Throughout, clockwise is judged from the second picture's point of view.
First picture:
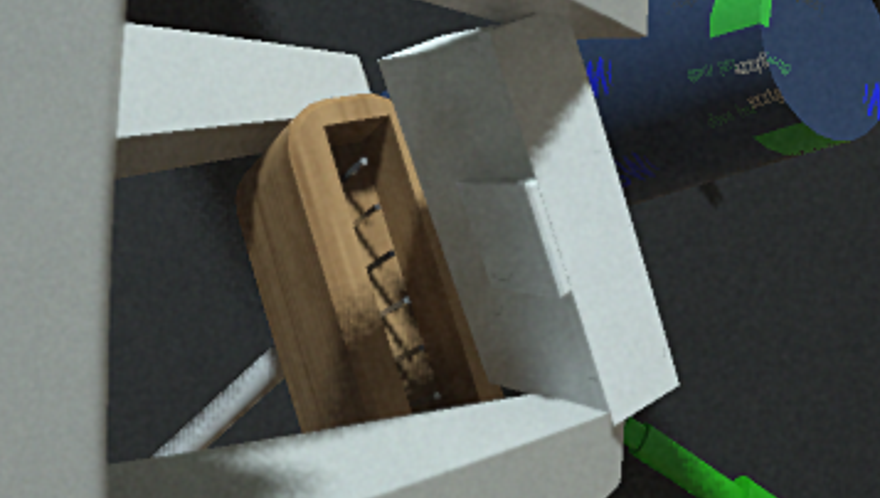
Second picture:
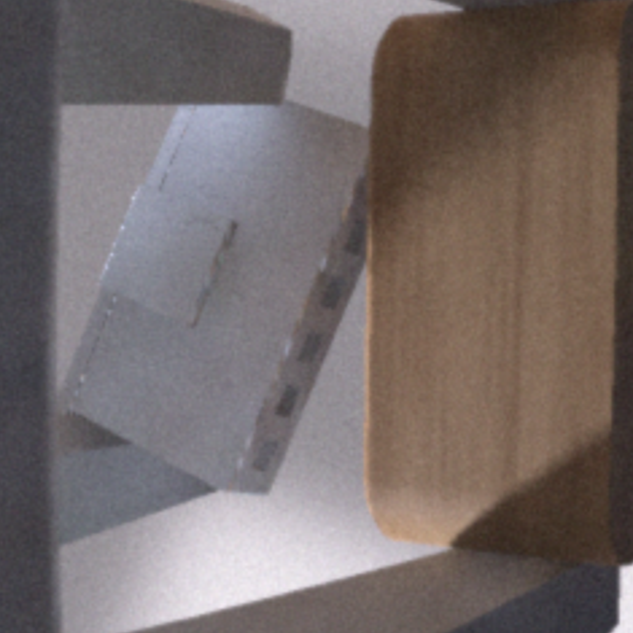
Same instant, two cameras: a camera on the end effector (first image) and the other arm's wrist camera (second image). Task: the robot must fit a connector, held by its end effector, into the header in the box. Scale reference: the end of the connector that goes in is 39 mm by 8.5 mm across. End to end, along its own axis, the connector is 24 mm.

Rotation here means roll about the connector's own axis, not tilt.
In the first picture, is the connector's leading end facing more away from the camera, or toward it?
Away

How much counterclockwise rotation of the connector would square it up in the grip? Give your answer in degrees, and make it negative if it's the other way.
25

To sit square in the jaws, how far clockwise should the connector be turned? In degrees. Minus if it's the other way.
-25
